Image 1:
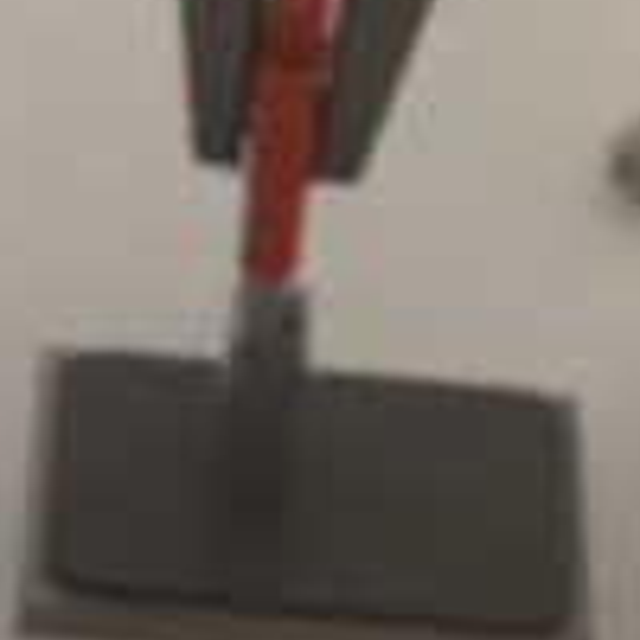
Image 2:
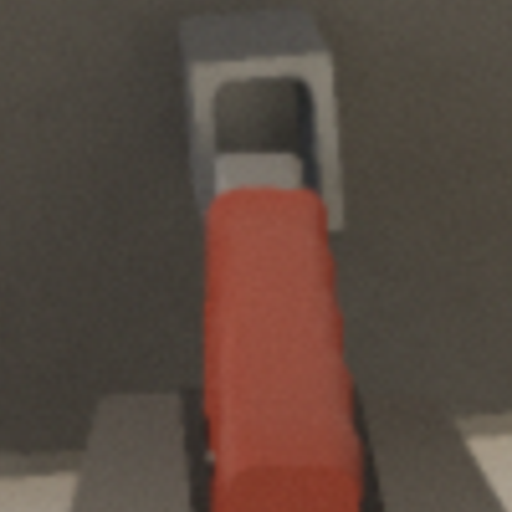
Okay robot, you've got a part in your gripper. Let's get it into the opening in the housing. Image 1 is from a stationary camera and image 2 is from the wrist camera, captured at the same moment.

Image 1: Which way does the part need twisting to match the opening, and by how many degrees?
Counterclockwise, 5°

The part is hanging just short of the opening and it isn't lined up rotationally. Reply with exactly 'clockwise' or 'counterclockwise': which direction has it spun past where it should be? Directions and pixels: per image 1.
clockwise

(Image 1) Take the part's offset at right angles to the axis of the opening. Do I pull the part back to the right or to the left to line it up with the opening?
right

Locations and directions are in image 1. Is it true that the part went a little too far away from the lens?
No

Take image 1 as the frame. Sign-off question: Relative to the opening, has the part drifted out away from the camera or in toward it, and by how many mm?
In toward the camera, 3.7 mm

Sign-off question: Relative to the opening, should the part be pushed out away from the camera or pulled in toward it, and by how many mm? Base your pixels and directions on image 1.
Out away from the camera, 3.7 mm

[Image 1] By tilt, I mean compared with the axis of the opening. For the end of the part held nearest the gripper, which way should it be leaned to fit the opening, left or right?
right

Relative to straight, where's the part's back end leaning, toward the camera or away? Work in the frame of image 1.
It's leaning toward the camera.
